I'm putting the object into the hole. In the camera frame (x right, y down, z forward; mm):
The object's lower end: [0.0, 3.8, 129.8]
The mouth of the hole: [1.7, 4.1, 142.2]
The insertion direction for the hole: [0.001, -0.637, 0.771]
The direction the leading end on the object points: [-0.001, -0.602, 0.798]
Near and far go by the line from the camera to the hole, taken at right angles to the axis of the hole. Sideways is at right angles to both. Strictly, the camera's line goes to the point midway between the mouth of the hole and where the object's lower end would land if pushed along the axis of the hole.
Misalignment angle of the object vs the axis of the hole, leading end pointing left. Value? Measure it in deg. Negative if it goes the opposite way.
0
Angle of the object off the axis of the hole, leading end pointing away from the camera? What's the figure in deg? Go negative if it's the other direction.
3
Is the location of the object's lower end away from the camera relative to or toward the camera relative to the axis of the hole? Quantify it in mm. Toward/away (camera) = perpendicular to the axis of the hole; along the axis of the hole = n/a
Toward, 8.2 mm
